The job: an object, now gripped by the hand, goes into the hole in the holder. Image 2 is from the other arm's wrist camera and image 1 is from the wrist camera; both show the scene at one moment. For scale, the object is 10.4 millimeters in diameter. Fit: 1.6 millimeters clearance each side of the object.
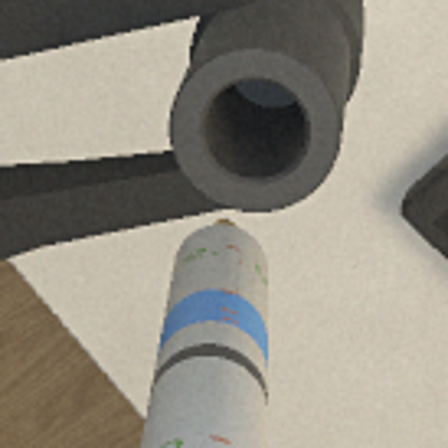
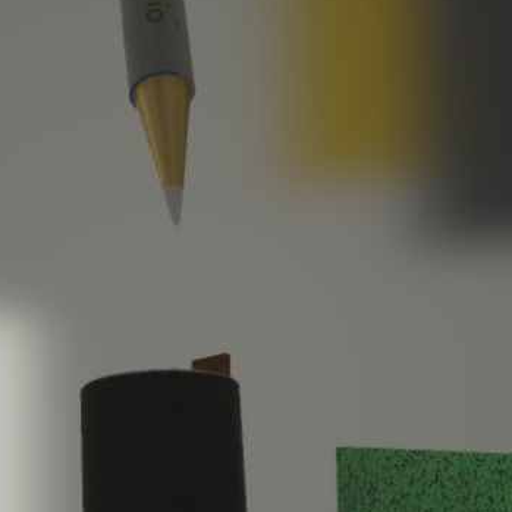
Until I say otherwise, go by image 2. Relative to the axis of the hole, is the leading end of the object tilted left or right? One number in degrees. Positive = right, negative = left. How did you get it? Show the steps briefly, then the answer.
Leading end at x=176, y=224
30 mm back along its center line: x=158, y=55
If it were straight, that would be at x=168, y=42
The difference has a component of 10.8 px left
At about 6.4 px/mm, that's 10.8 / 6.4 = 1.7 mm
Its back end leans asin(1.7 / 30) = 3° that way, so its leading end points right
Answer: +3
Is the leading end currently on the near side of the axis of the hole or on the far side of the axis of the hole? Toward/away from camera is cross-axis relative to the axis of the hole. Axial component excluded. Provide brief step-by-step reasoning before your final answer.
Image 2: leading end at x=176, y=224, hole at x=159, y=387
Image 1: leading end at x=225, y=219, hole at x=254, y=131
Let g be the gap along the axis, d the offset away from image 2's camera, and s the offset to the right in image 2
s ≈ 3.5 mm
In image 2 it looks 23.8 mm out along the axis: 0.98 g - 0.22 d = 23.8
In image 1 it looks -0.5 mm across the axis (right is positive): 0.81 d + 0.58 s = -0.5
Solving: g = 23.6 mm, d = -3.1 mm
Answer: Near side
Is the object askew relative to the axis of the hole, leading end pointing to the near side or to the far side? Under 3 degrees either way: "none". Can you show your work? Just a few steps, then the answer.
Leading end at x=176, y=224
30 mm back along its center line: x=158, y=55
If it were straight, that would be at x=168, y=42
The difference has a component of 11.4 px to the far side
At about 3.93 px/mm, that's 11.4 / 3.93 = 2.9 mm
Its back end leans asin(2.9 / 30) = 6° that way, so its leading end points to the near side
Answer: Near side
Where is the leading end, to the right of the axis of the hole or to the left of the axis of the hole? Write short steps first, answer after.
Leading end at x=176, y=224, hole at x=159, y=387
Gap along the axis ≈ 23.7 mm
Pushed straight in, it lands at x=183, y=381
Its miss has a component of 24.2 px right
Scale that way ≈ 6.97 px/mm
Offset = 24.2 / 6.97 = 3.5 mm
Answer: Right
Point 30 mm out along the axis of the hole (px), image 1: x=234, y=202
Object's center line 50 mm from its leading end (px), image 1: x=213, y=344
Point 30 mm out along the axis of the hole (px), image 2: x=152, y=195
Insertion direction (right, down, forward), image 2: [0.04, 0.98, -0.20]
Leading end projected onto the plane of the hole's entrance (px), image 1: x=241, y=162
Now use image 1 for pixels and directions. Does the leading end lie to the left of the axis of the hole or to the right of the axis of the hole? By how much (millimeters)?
Left, 0.5 mm
